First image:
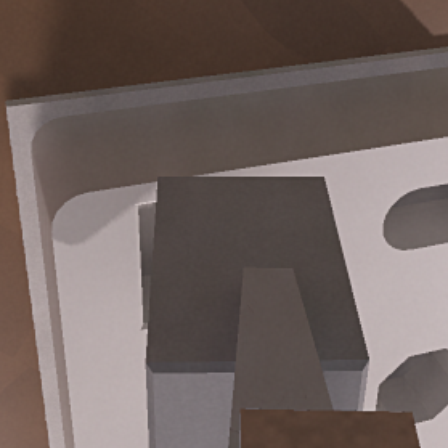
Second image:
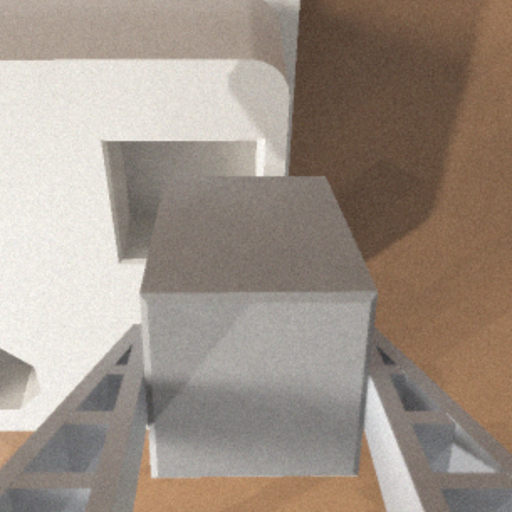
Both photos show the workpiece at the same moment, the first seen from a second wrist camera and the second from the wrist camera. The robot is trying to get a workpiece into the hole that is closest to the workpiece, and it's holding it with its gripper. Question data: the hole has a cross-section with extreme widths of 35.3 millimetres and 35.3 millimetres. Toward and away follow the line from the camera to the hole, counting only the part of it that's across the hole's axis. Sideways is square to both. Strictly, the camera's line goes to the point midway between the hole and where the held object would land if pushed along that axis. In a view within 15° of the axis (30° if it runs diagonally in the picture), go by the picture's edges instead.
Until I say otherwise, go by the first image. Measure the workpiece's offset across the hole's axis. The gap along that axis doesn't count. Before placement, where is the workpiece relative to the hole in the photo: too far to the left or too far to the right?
It's too far to the right.
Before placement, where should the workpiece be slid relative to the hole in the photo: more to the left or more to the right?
It should be slid more to the left.
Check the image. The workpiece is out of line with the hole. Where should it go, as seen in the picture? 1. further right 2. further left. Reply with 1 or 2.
2
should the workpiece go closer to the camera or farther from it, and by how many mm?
farther from the camera, 12.3 mm
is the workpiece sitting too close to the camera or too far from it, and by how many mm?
too close to the camera, 12.3 mm
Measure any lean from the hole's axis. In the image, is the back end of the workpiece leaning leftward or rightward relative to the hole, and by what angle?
Leftward, 14.2°
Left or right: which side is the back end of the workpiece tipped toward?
Left
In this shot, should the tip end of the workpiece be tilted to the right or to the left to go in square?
It should be tilted to the left.
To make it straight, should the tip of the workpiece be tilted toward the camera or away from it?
The tip should be tilted 7.0° toward the camera.
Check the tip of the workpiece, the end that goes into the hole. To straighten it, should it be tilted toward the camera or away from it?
Toward the camera
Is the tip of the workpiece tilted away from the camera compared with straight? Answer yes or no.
yes
